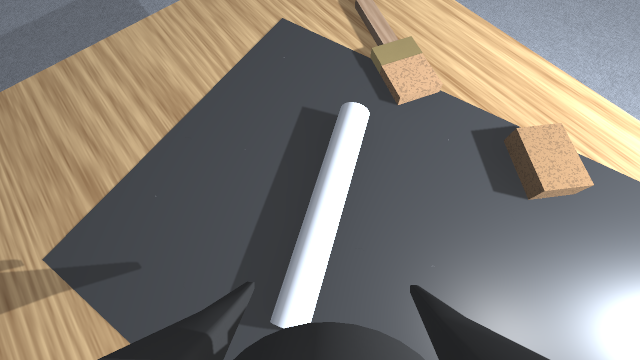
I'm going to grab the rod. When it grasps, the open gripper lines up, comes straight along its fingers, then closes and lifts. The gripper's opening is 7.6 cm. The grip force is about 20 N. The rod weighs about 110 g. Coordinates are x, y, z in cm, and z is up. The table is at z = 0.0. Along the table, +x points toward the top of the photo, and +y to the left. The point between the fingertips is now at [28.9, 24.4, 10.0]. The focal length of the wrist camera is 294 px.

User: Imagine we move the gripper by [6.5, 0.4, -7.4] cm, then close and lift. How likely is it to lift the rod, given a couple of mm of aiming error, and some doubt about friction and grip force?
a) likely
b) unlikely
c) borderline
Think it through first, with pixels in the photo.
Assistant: Open fingertips: [278, 205] and [372, 206]
Their height above the table: 2.6 cm
Way in: clear.
The fingers overlap it by 0.5 cm from their tips.
They meet a corner or a slope.
That's too steep for friction to hold.
Answer: b

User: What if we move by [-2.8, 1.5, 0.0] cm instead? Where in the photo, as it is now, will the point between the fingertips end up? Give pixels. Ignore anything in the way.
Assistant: [299, 352]

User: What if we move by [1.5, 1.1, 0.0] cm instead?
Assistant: [309, 256]

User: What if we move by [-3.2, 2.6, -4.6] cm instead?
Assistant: [288, 349]
